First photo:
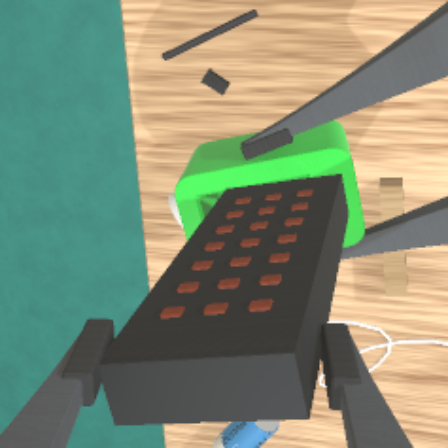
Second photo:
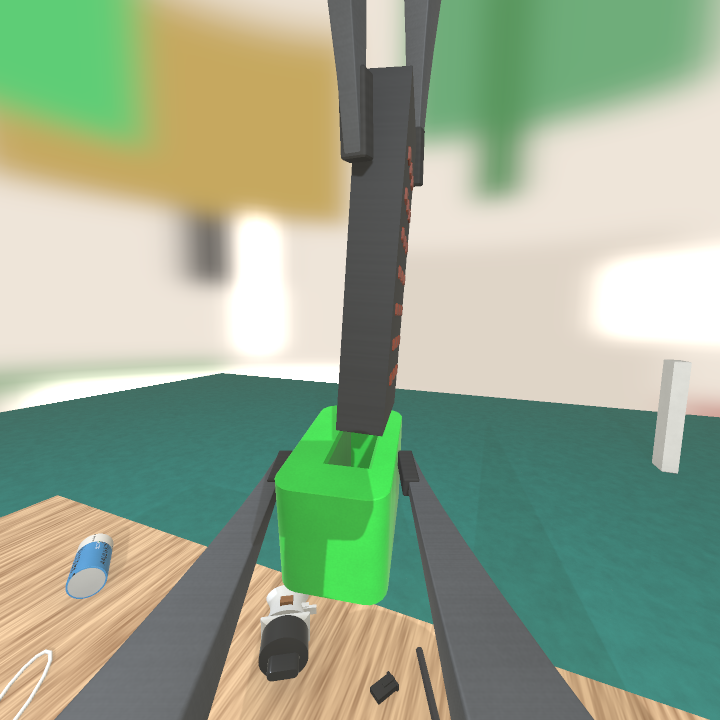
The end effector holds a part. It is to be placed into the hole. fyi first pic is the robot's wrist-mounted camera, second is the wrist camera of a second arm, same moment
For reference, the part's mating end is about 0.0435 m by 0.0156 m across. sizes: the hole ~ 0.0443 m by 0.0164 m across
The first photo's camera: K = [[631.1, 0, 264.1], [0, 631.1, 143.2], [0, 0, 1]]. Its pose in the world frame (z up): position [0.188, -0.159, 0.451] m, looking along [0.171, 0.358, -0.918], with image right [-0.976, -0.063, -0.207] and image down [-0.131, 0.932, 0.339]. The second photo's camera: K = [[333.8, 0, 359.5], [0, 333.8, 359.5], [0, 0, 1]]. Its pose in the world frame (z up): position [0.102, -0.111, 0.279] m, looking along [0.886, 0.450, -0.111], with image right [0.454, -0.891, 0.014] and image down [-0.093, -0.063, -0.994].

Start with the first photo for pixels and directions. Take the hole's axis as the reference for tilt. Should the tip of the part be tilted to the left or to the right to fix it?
The tip should be tilted to the left.

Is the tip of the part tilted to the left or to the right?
The tip is tilted to the right.

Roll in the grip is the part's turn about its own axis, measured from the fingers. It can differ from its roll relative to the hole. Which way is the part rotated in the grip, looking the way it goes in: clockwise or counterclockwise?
counterclockwise

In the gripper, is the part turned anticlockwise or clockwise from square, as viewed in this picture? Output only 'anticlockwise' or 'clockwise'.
anticlockwise

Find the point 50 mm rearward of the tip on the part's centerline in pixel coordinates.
(258, 263)

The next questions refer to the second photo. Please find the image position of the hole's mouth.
(358, 436)

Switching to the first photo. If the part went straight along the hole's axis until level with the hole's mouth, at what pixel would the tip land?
(287, 183)

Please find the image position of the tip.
(286, 200)

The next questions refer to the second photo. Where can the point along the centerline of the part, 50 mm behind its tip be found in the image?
(379, 283)

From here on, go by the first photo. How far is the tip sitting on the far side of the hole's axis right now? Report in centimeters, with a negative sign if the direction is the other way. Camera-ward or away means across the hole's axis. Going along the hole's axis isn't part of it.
-1.10

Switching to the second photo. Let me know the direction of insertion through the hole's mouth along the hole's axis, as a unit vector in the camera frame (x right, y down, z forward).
[-0.01, 0.96, 0.28]

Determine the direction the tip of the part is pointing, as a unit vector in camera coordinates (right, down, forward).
[-0.07, 0.99, 0.14]

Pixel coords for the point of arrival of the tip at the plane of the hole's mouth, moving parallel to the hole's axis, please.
(368, 454)

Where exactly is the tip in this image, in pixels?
(369, 414)

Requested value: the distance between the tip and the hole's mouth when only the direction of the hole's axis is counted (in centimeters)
1.78 cm

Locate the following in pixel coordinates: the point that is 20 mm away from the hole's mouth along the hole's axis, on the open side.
(358, 394)

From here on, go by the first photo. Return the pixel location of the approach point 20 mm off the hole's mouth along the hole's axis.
(253, 227)

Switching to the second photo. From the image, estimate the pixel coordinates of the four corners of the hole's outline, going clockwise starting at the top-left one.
(350, 414), (382, 416), (368, 466), (327, 462)

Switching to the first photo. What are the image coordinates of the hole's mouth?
(256, 206)

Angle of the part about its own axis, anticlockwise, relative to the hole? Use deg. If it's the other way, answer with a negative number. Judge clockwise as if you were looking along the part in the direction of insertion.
-1

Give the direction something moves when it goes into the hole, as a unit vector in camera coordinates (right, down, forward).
[0.05, -0.29, 0.96]

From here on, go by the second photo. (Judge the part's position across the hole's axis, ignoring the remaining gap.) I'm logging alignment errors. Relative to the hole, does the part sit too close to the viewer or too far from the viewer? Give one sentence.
It sits too close to the viewer.

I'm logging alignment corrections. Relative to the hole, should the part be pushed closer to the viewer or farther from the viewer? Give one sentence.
It should be pushed farther from the viewer.
